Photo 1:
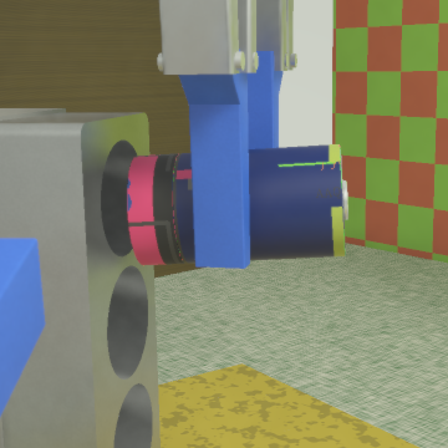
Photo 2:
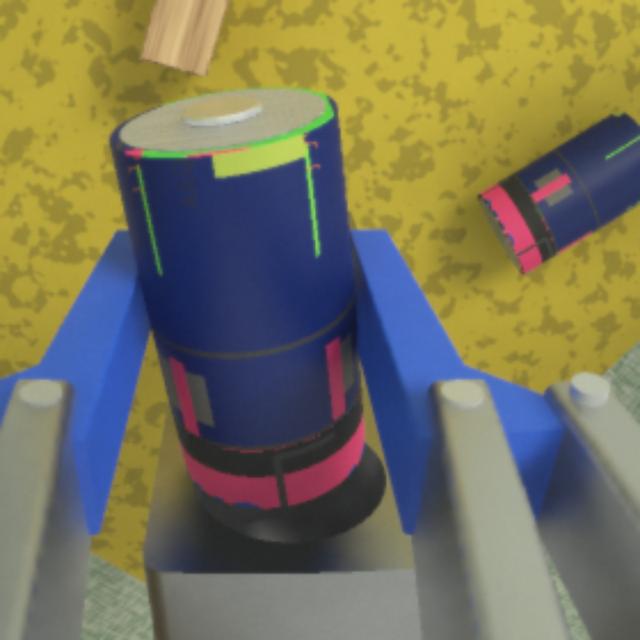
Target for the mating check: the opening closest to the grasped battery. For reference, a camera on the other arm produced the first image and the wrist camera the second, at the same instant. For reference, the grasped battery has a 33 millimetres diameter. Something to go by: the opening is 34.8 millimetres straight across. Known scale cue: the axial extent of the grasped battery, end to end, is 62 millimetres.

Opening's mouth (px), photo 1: (123, 198)
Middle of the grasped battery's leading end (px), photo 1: (139, 210)
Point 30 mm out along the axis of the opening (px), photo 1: (220, 200)
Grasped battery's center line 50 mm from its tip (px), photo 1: (305, 202)
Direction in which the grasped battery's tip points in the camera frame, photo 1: [-0.99, 0.05, 0.10]
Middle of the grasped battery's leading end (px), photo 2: (274, 444)
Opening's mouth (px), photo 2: (289, 474)
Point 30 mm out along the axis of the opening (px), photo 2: (295, 330)
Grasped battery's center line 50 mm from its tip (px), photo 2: (233, 186)
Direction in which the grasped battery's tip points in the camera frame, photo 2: [0.14, 0.90, 0.40]
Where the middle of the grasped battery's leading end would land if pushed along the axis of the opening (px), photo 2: (273, 460)
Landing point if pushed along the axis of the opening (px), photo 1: (127, 210)
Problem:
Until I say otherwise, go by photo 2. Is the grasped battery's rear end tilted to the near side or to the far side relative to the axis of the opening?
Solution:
Near side
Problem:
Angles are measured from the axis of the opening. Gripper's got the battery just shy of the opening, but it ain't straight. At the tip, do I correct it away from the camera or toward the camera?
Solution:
Toward
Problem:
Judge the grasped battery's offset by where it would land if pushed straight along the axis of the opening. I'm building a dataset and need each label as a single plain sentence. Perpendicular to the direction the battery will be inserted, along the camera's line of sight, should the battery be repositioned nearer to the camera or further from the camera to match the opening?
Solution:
It should be repositioned nearer to the camera.
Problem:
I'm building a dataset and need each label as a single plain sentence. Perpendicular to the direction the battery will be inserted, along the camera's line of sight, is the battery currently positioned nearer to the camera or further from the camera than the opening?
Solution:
It is positioned further from the camera.
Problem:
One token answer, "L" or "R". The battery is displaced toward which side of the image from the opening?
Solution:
L
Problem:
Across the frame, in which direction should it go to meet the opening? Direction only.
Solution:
right
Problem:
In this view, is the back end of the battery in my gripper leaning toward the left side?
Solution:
Yes
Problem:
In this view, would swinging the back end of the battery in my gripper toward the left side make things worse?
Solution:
Yes
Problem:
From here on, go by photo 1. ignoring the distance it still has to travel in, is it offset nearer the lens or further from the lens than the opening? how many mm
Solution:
further from the lens, 3 mm
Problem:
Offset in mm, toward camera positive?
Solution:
-3 mm
